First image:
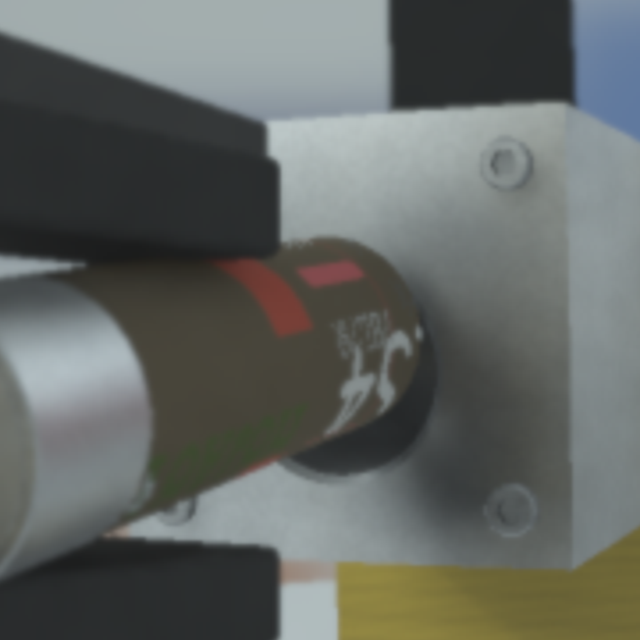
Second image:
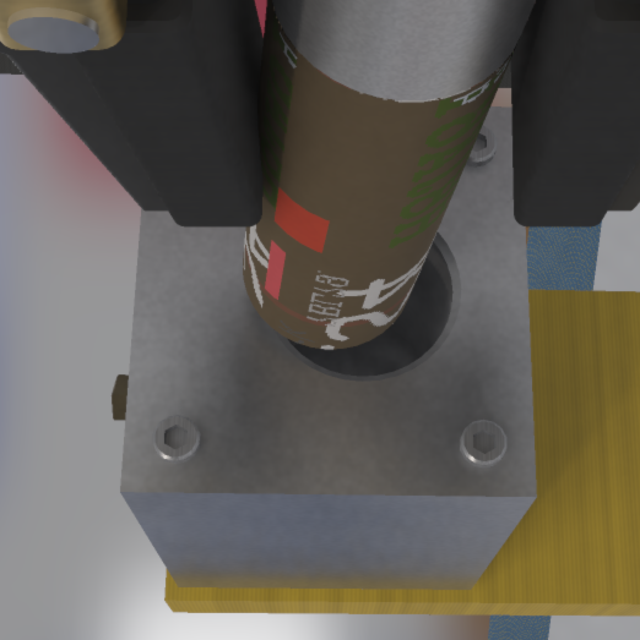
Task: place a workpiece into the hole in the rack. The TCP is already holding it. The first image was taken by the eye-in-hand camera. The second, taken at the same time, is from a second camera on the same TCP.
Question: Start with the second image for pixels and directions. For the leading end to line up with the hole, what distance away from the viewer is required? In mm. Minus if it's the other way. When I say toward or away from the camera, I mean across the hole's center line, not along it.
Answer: -1

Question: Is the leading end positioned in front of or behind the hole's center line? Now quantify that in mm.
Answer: behind, 1 mm

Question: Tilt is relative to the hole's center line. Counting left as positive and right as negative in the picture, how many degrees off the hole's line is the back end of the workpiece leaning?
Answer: -5°

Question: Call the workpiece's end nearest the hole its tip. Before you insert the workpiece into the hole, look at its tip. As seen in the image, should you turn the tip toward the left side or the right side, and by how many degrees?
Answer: The right side, 5 degrees

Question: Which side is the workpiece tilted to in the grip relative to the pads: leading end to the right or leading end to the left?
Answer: left
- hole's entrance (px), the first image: (335, 372)
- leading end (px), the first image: (330, 333)
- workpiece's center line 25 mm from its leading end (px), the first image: (211, 365)
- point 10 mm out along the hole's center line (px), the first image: (293, 376)
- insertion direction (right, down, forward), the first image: [0.38, -0.05, 0.92]
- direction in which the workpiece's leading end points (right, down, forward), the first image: [0.38, -0.14, 0.92]
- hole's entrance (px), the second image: (362, 287)
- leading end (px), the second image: (327, 270)
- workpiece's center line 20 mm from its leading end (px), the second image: (348, 187)
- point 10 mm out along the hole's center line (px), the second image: (365, 250)
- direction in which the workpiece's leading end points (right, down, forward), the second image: [-0.14, 0.35, 0.93]
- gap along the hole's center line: 3 mm
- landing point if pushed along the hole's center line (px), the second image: (327, 280)
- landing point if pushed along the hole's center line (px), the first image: (341, 332)
